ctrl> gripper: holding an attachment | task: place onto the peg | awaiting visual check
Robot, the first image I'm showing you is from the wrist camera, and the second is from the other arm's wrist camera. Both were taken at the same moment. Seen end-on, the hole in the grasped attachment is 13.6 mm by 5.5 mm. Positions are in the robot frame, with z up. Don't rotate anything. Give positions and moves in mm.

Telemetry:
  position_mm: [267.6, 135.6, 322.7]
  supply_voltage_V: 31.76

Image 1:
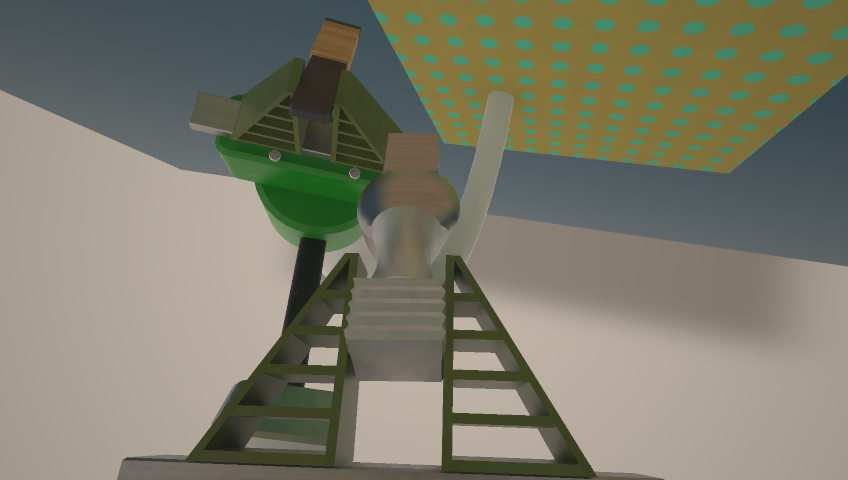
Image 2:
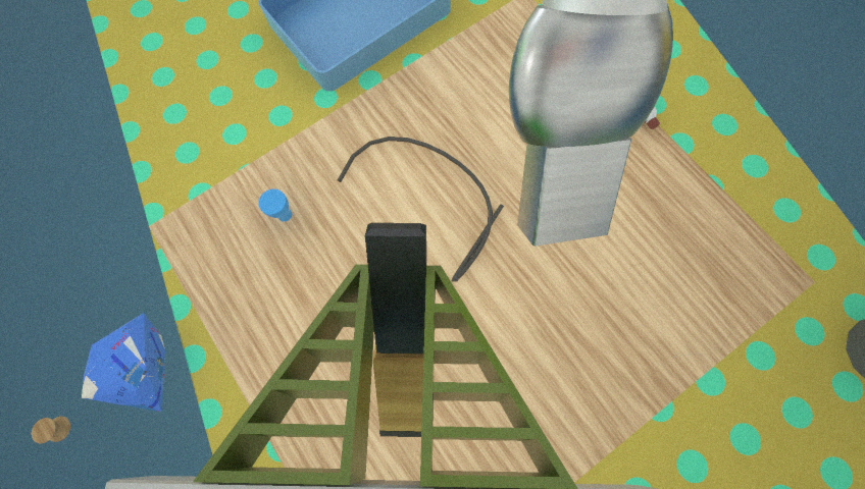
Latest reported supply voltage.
31.76 V
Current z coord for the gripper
322.7
